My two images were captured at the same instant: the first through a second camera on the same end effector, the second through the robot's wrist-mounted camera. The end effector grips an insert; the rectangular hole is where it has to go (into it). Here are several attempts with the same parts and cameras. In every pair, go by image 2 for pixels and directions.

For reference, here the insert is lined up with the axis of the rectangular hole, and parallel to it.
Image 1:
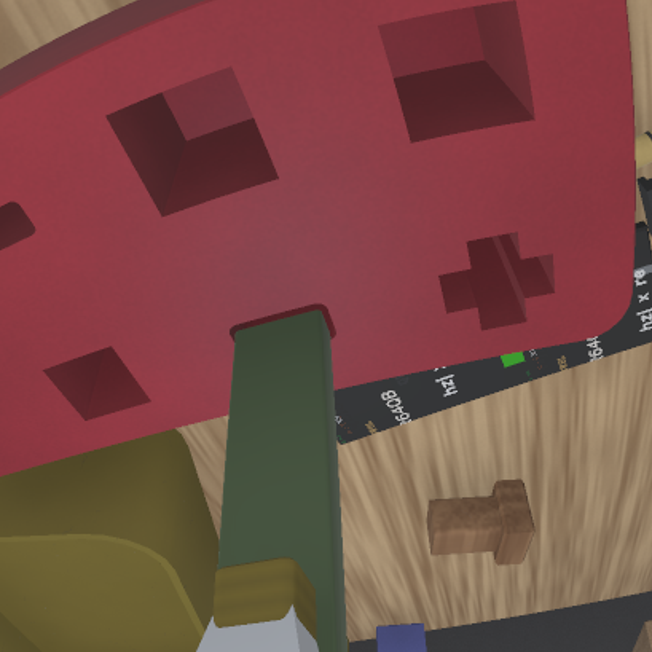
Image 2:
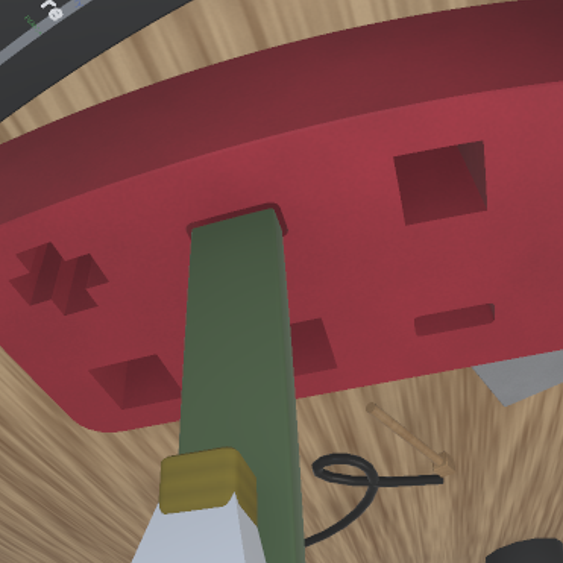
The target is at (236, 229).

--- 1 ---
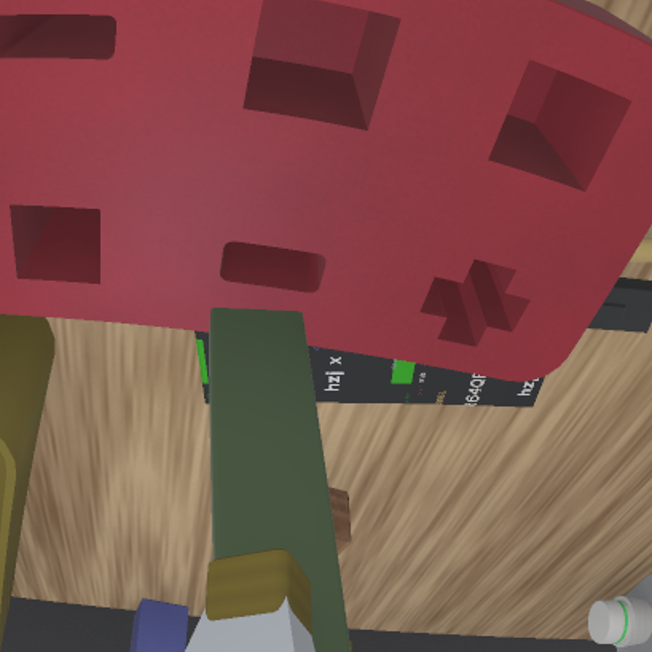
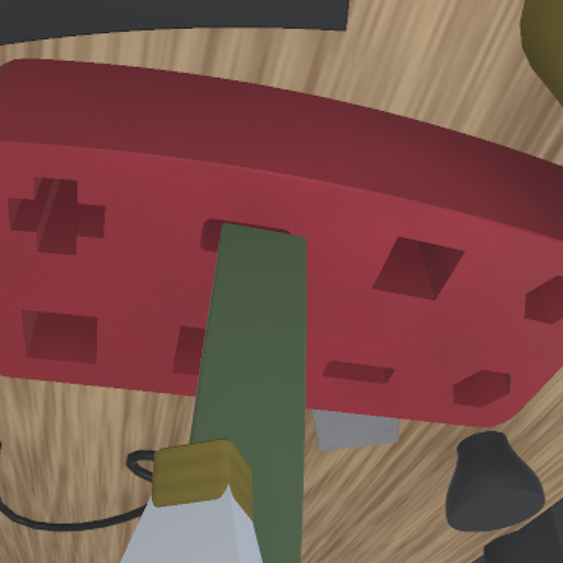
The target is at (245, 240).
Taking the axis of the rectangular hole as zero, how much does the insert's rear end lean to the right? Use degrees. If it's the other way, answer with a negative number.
-4.7
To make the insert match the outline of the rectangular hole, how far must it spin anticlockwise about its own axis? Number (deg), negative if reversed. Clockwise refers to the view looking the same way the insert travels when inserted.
-2.6
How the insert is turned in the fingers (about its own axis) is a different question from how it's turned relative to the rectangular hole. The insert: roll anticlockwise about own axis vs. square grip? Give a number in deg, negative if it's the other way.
-26.9
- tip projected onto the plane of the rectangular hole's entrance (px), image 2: (260, 216)

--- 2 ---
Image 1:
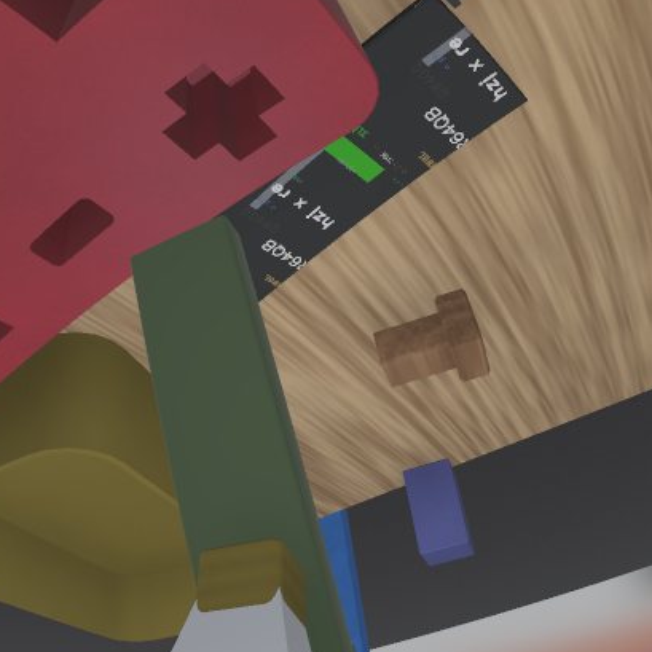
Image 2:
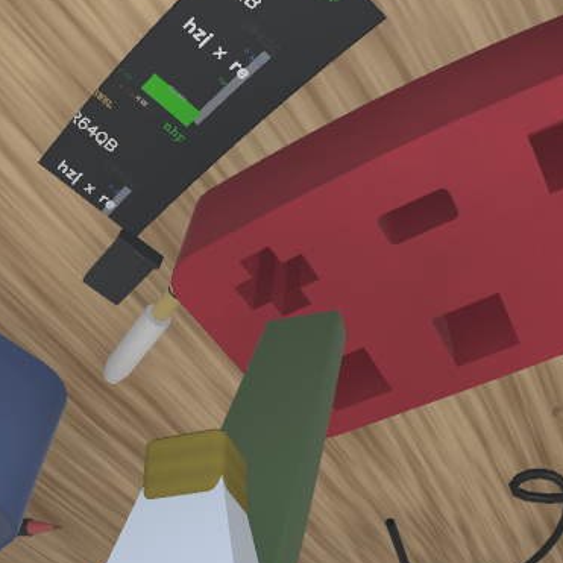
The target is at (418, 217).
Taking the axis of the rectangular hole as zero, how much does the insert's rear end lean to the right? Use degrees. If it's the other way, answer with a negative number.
-5.3
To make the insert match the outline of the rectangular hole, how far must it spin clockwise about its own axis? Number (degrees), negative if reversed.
-15.5
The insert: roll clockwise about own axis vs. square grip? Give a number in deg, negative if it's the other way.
-3.2
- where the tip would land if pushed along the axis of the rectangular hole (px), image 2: (308, 260)
